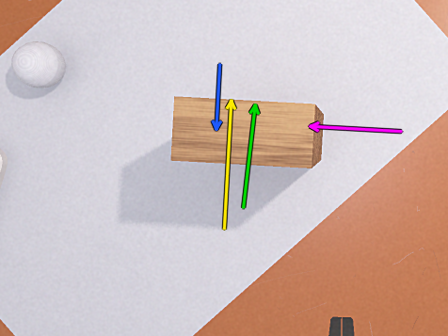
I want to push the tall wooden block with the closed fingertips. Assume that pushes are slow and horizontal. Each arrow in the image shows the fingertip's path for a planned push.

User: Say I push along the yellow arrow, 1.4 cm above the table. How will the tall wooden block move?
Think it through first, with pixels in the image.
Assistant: The push goes from (224, 228) to (231, 100).
In the image, it goes mostly up.
The center of mass is at (260, 133). Projected to the push's height, it's at (269, 134).
The push's line passes left of the center of mass.
Pushing up, left of the center of mass, turns it clockwise.
Answer: It slides, and turns clockwise by about 30° (seen from above).
